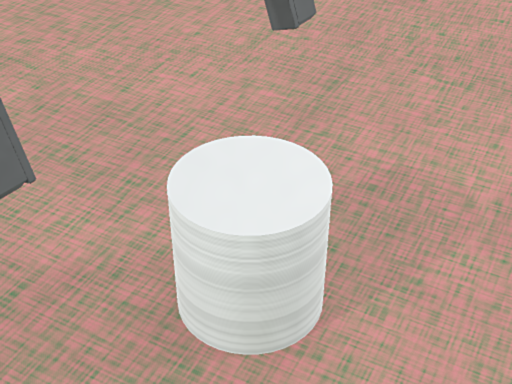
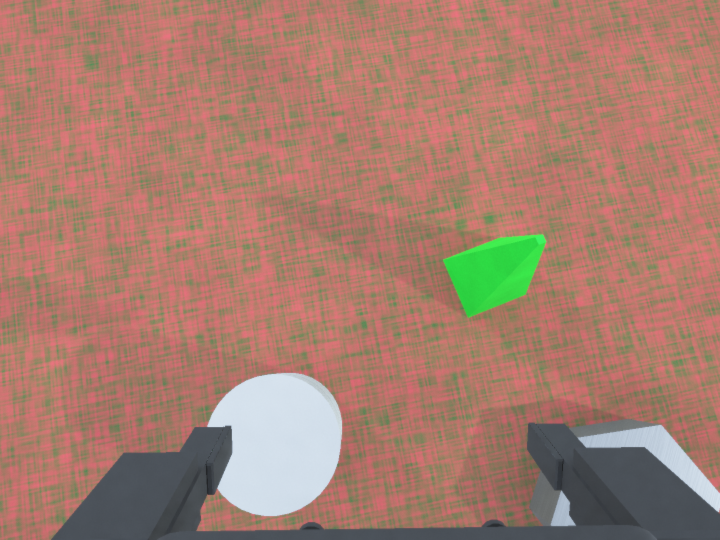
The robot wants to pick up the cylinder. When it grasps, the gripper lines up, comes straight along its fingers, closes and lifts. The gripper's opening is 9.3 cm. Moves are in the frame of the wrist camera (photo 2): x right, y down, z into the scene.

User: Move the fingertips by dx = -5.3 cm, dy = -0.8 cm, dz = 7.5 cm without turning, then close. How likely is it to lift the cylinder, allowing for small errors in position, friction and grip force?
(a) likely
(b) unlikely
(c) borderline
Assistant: b

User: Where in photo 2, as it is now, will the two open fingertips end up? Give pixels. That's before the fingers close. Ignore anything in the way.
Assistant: (157, 366) and (360, 365)
